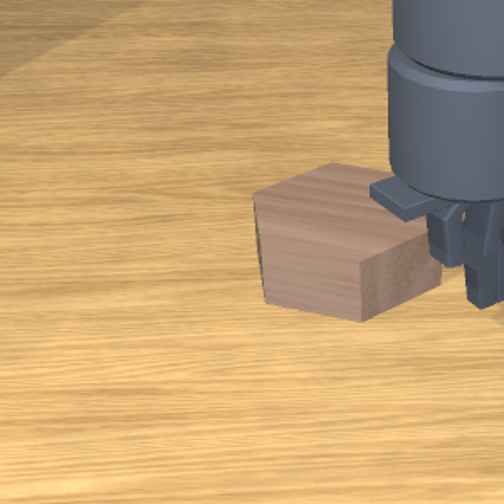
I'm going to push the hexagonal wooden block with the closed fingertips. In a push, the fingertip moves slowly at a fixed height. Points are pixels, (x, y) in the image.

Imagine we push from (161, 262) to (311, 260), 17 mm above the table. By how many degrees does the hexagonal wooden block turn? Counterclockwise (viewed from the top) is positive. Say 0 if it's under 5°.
22

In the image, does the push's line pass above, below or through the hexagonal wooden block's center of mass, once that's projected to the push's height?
Below it

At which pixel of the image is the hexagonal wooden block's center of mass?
(346, 238)

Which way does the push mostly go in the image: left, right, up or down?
right
